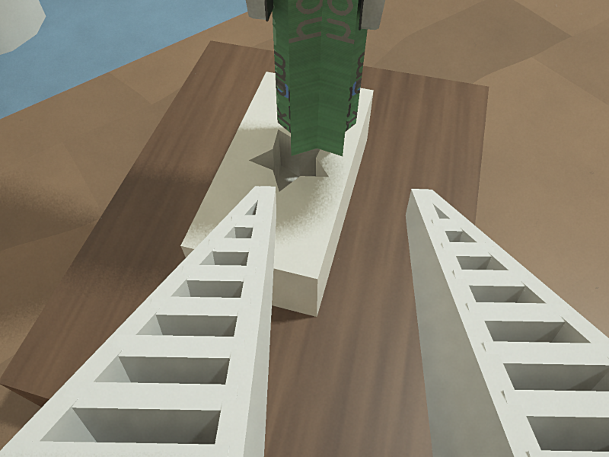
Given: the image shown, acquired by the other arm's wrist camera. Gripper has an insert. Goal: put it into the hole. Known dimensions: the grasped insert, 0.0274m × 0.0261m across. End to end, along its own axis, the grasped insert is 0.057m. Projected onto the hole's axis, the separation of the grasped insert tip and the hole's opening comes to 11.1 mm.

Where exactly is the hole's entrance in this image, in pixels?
[292, 158]

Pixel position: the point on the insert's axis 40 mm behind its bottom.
[320, 24]

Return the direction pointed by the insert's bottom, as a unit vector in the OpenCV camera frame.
[0.00, 0.60, 0.80]

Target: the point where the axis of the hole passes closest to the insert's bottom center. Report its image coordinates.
[291, 136]

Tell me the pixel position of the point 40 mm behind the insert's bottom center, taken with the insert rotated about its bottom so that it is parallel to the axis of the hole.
[318, 27]

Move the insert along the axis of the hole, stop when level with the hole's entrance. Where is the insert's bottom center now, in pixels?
[316, 153]

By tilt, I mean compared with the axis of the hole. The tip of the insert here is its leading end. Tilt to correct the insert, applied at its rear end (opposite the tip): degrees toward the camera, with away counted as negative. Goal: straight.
3°

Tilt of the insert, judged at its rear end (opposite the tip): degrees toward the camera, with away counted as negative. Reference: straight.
-3°

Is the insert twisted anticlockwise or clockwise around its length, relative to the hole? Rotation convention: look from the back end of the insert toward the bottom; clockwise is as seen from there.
clockwise

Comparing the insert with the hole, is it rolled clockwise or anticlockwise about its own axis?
clockwise

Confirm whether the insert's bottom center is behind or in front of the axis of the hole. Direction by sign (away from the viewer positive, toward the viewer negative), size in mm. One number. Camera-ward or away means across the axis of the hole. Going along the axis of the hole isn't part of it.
2.1

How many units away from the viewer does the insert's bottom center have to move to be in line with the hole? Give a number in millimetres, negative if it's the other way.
-2.1
